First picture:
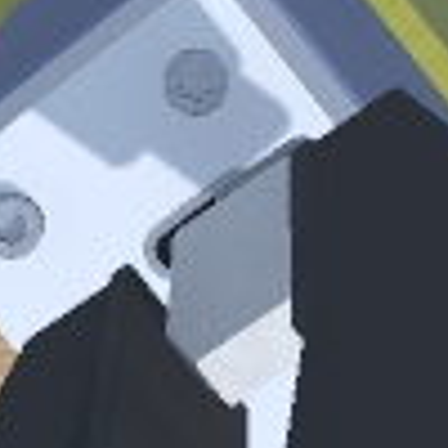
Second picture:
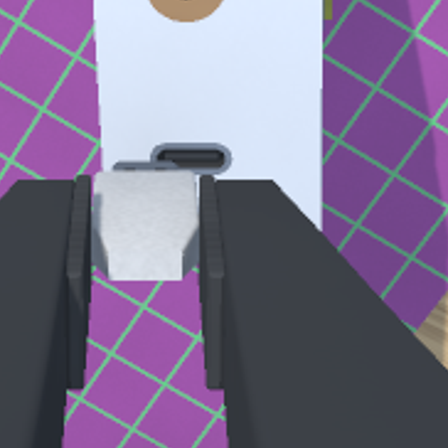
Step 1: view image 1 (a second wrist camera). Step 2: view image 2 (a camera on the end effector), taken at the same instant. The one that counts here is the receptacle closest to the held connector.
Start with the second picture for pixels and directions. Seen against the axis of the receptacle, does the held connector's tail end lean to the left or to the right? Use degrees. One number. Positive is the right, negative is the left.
4
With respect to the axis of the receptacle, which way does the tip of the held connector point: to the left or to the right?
Left
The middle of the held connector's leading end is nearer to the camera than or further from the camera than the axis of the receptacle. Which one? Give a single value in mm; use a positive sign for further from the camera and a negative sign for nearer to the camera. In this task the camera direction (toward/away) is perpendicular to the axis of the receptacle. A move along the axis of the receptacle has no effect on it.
1
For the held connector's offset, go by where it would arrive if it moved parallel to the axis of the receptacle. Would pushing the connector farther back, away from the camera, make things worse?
Yes
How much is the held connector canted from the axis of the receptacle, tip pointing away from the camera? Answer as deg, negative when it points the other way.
7
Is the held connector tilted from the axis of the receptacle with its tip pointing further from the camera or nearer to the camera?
Further
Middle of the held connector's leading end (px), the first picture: (267, 175)
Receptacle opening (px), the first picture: (208, 224)
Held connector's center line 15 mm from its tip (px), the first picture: (267, 258)
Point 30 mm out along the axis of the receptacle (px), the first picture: (194, 339)
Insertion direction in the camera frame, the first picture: [0.01, -0.18, 0.98]
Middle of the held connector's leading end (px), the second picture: (145, 170)
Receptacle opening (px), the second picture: (191, 158)
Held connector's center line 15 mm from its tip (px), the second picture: (145, 215)
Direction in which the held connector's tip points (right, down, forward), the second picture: [0.00, -0.32, 0.95]
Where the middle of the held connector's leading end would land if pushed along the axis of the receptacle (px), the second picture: (146, 162)
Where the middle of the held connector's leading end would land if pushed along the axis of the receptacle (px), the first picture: (267, 169)
